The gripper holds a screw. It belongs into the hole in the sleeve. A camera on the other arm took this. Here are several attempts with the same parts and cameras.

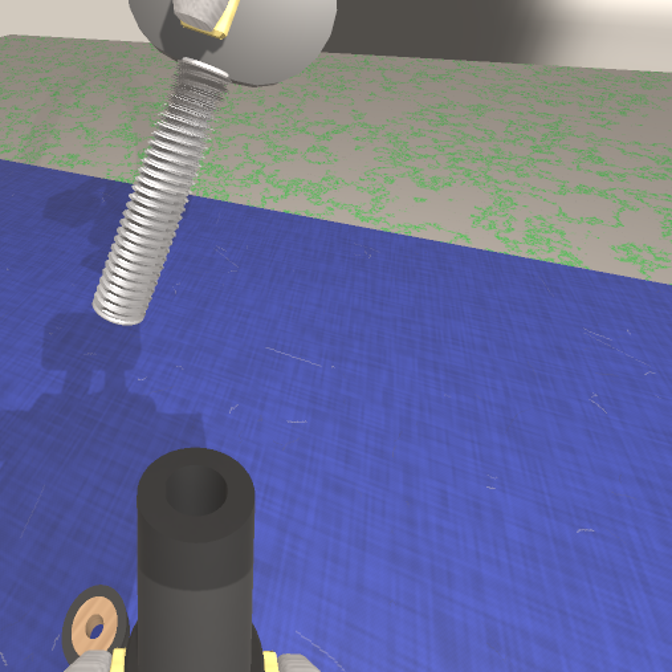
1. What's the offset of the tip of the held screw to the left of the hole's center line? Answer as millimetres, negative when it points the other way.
8.2

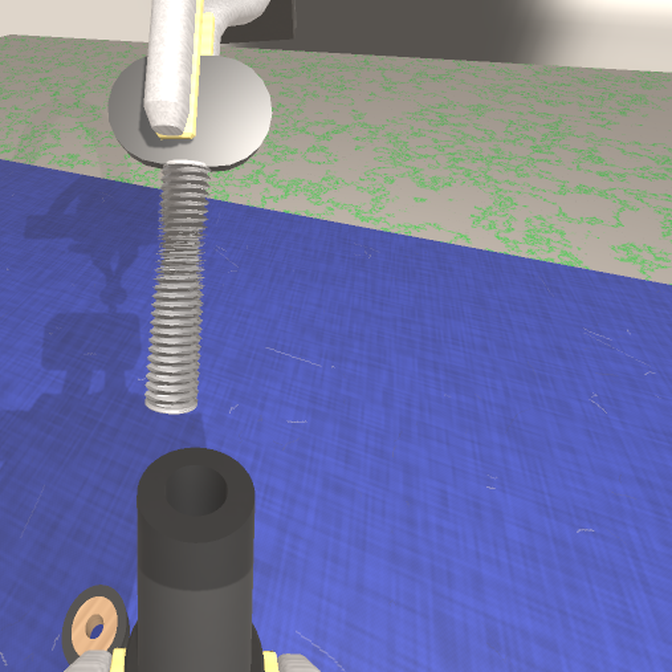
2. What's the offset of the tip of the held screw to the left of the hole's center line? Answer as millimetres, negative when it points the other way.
2.7

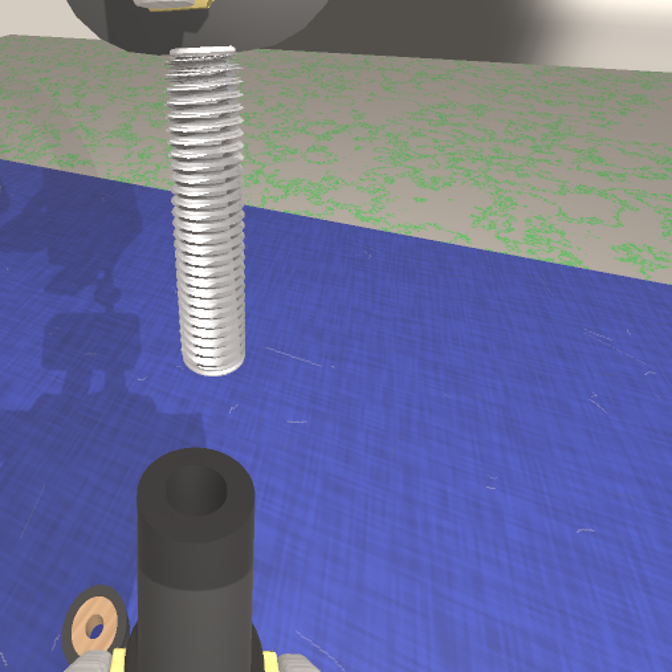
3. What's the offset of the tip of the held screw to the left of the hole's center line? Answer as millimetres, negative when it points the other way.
-1.6

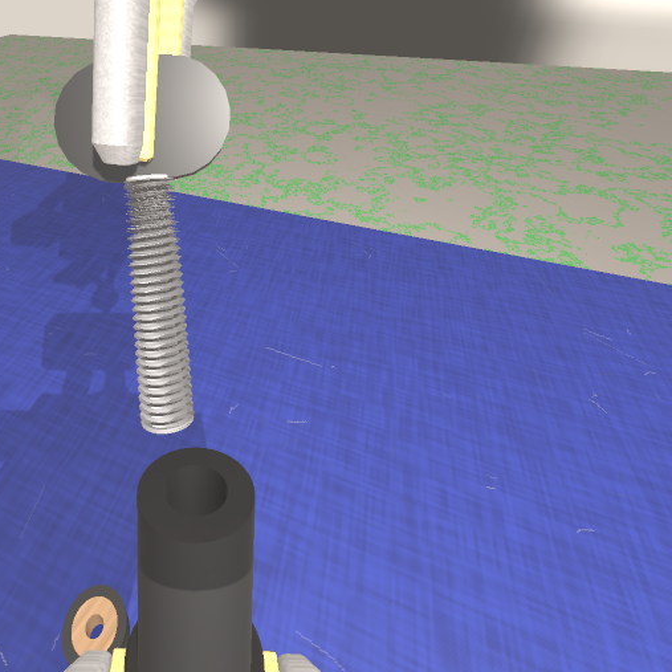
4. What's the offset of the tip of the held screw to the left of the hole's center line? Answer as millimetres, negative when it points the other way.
3.1
